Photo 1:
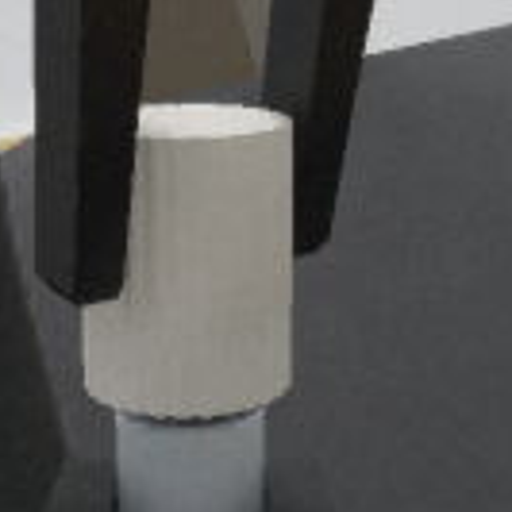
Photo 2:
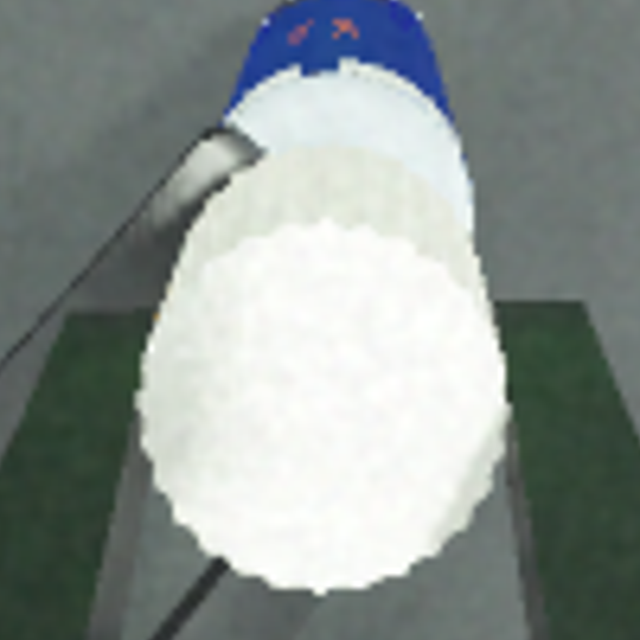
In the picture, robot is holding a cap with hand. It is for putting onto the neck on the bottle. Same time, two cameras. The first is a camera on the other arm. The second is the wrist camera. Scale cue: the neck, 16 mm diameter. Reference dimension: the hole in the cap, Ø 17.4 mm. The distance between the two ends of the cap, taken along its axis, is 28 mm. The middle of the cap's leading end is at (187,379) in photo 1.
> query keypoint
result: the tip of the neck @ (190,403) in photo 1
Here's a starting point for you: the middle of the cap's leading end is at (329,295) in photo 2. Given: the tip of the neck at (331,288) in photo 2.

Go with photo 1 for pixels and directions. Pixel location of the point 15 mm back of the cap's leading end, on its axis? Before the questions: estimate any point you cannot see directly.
(185,243)

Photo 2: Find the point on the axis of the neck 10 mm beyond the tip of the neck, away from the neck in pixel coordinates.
(329,322)

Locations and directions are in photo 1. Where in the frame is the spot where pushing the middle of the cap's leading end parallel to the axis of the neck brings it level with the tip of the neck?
(188,403)

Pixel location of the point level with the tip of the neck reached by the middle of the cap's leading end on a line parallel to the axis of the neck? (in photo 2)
(329,286)

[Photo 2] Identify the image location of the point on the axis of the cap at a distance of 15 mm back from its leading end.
(326,349)

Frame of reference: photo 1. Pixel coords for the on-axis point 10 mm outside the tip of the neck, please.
(189,314)
